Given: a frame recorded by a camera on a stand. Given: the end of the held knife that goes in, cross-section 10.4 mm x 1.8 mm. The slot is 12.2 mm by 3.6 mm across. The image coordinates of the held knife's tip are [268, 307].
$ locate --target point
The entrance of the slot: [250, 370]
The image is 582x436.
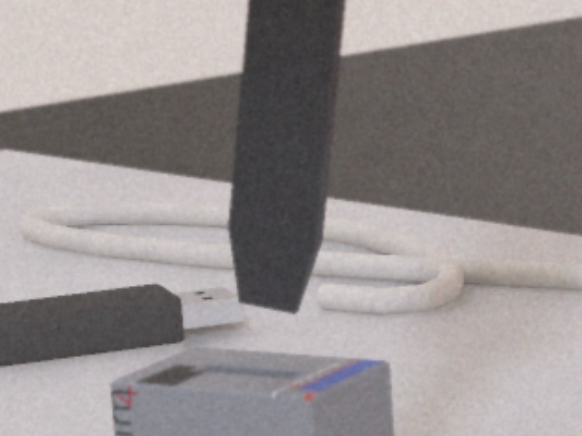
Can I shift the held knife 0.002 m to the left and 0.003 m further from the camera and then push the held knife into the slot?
No. That move goes the wrong way. Tilt the held knife's back end 9.0° to the left, pivoting on its tip. Turn it 3.4° clockwise, as seen from its back end. Move the held knife 0.002 m to the left and 0.003 m nearer to the camera. Then guide it straight in.
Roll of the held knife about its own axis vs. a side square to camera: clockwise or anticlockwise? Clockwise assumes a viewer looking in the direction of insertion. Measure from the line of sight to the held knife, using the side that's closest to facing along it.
clockwise
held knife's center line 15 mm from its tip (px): [281, 168]
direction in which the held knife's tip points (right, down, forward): [-0.09, 0.97, 0.22]
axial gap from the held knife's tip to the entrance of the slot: 0.006 m
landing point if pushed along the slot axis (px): [271, 361]
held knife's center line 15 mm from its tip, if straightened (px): [258, 168]
